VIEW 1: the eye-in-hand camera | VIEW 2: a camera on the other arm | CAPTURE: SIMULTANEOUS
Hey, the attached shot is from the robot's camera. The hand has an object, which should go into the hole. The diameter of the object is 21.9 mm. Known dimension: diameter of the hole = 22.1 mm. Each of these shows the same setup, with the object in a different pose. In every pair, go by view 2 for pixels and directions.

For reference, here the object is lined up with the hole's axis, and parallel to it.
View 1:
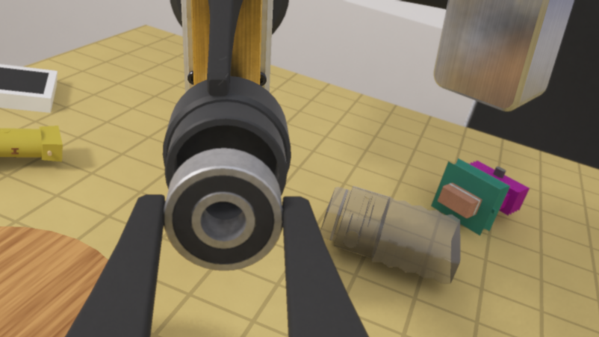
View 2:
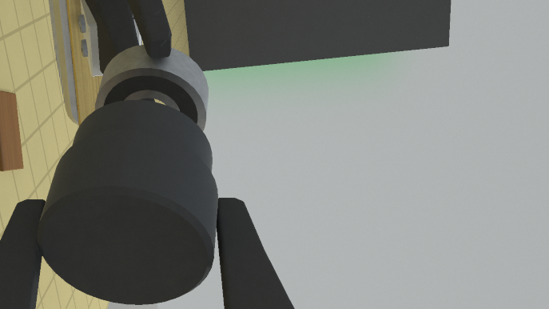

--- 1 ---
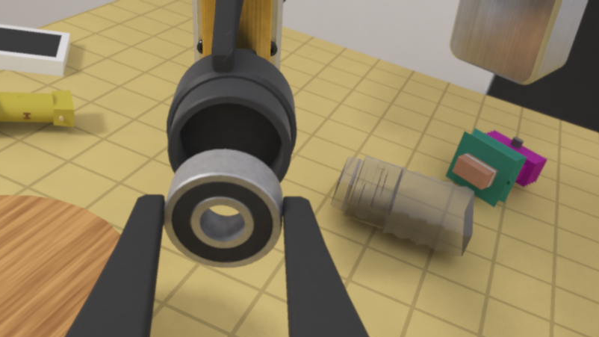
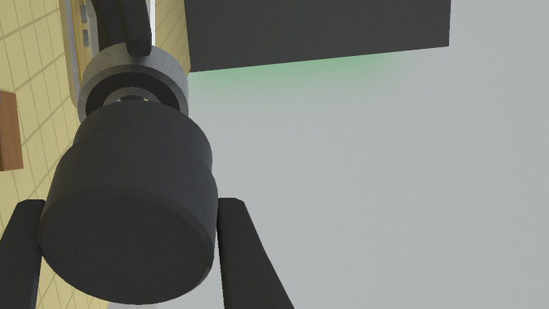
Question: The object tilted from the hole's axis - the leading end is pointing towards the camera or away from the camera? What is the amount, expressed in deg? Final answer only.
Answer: towards, 3 degrees

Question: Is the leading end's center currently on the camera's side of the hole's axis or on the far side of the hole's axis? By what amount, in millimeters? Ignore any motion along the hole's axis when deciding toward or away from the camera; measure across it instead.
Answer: far side, 0.6 mm
